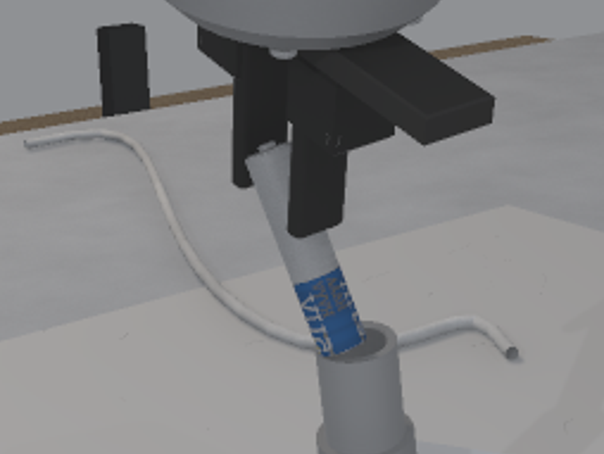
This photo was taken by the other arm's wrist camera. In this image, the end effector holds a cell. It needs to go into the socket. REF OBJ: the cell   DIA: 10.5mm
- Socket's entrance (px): (355, 341)
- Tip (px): (343, 347)
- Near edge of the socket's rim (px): (357, 357)
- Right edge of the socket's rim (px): (386, 337)
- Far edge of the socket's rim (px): (354, 326)
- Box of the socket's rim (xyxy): [325, 326, 386, 357]
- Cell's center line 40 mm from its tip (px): (275, 167)
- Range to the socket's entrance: 30.1 cm
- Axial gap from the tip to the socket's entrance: 0.002 m
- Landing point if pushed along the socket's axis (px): (344, 355)

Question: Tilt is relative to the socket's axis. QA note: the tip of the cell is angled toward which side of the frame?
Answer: Right

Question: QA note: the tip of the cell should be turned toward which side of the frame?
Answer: Left

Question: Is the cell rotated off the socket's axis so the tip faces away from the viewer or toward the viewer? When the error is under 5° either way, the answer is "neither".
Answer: Toward

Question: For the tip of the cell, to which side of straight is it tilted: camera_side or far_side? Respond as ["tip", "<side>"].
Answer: ["tip", "camera_side"]

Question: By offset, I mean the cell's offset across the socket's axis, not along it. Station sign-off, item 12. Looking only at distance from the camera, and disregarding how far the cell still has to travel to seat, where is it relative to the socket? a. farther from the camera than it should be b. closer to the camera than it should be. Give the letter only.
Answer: b
